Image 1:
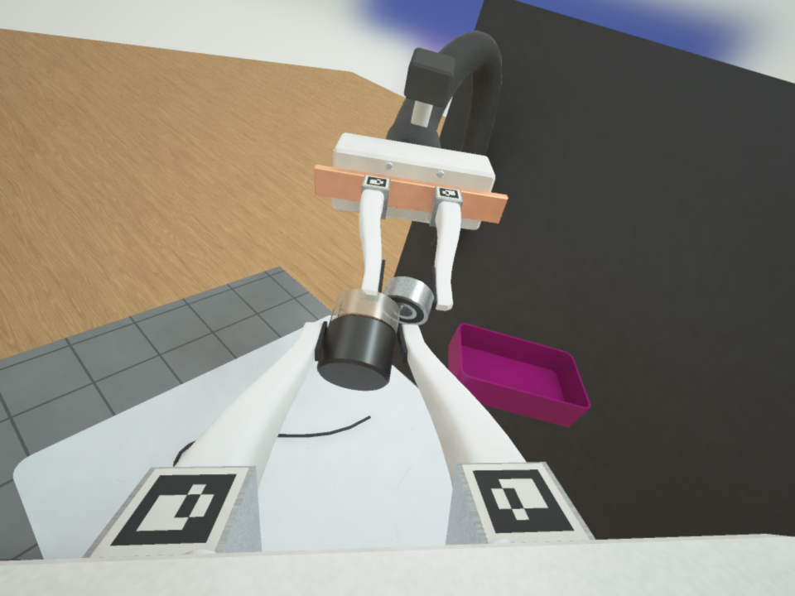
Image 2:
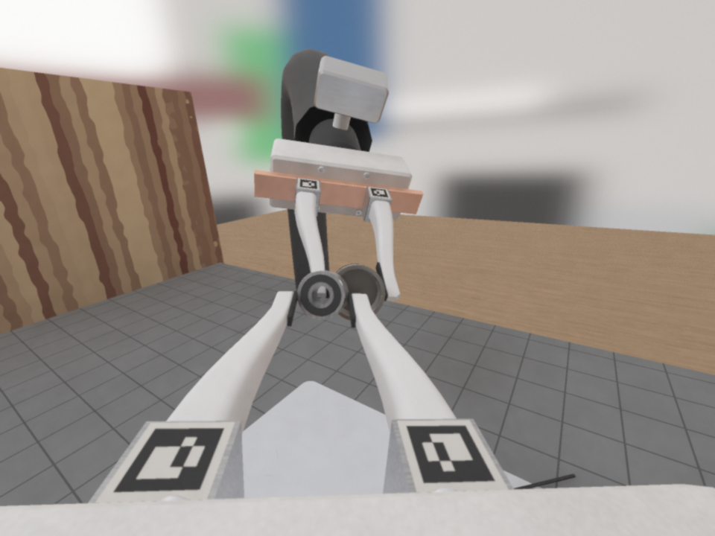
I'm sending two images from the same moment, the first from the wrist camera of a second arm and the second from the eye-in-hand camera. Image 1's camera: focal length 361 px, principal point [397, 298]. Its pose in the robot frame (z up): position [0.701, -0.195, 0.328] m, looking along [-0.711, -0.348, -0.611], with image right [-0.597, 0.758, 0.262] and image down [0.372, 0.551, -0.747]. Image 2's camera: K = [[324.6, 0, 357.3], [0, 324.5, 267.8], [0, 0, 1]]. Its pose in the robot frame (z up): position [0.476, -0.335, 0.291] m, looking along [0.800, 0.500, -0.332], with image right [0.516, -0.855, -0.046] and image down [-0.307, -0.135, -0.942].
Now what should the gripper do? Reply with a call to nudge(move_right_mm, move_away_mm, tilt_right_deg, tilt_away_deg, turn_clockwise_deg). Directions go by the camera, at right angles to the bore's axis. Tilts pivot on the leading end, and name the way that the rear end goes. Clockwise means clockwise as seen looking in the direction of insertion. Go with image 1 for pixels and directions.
nudge(-15.3, -0.7, -10, 2, 0)
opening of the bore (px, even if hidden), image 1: [367, 308]
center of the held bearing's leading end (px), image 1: [403, 310]
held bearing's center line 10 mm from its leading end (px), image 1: [409, 293]
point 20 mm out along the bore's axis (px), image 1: [375, 272]
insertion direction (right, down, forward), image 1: [-0.13, 0.81, -0.57]
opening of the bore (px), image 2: [357, 293]
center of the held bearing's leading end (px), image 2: [325, 293]
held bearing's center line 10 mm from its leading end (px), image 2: [320, 295]
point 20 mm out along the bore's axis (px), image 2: [359, 298]
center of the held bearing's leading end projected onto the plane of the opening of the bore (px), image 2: [326, 293]
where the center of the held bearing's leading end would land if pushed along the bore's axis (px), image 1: [402, 315]
